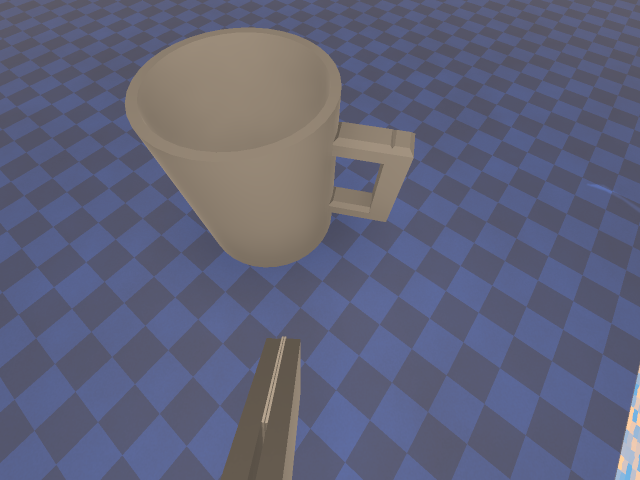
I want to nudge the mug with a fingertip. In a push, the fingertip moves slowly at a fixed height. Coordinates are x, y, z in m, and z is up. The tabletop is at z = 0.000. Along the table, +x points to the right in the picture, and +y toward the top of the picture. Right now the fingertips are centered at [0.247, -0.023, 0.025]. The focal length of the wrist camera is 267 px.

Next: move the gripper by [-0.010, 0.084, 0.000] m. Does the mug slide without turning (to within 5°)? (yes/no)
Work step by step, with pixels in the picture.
The push goes from [284, 362] to [275, 178].
In the picture, it goes mostly up.
The center of mass is at [274, 175]. Projected to the push's height, it's at [276, 186].
The push's line passes through the center of mass.
Pushing up, through the center of mass, slides it with almost no turn.
Answer: yes

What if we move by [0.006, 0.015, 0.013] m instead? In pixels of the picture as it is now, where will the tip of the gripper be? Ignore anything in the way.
[301, 311]

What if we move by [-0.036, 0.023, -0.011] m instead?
[208, 306]
